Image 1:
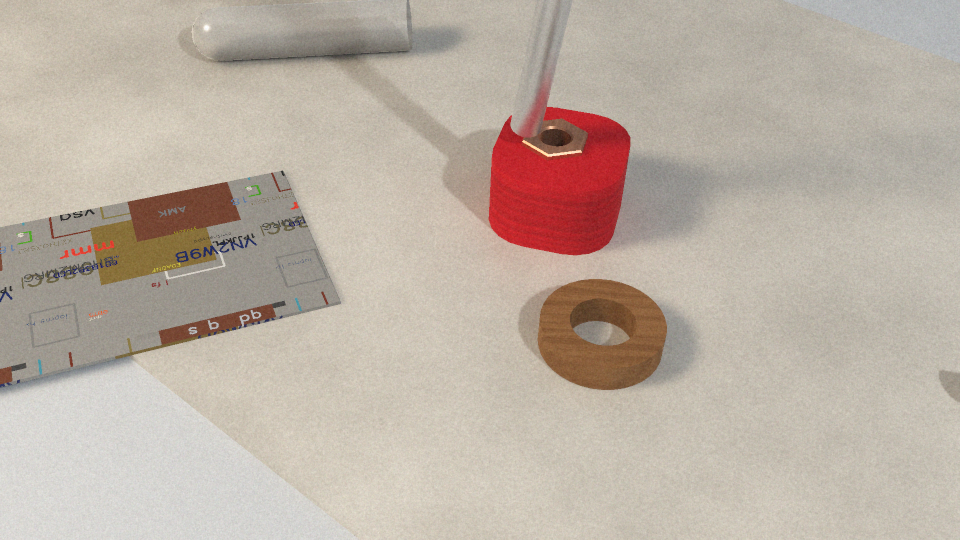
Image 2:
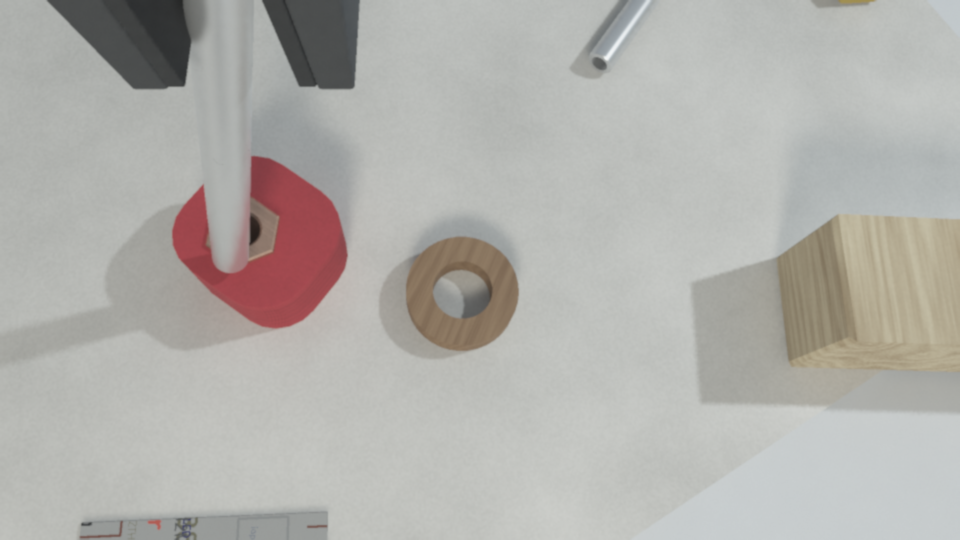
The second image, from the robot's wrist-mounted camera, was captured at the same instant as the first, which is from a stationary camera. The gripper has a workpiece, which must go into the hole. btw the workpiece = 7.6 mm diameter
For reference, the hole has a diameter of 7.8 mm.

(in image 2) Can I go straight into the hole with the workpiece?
Not yet. Tilt the workpiece's rear end 12° left, pivoting on its leading end. Shift the workpiece 0.9 mm right and 7.8 mm up in the image. Then guide it straight in.
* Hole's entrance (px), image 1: (555, 136)
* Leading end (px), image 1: (525, 126)
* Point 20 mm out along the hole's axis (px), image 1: (562, 64)
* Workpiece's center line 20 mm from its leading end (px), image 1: (540, 63)
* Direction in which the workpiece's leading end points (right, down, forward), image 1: [-0.13, 0.60, 0.79]
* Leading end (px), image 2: (230, 256)
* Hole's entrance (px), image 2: (242, 229)
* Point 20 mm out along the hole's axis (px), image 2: (219, 193)
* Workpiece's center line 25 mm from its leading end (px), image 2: (228, 211)
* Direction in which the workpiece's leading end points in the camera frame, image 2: [-0.29, 0.32, 0.90]
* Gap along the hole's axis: 3.8 mm
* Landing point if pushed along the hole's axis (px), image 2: (234, 262)
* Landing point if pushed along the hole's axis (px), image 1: (524, 139)
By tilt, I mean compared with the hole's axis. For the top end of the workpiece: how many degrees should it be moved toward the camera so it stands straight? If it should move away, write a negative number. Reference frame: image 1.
-11°
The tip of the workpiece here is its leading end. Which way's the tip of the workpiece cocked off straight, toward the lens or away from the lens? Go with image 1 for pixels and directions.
Away
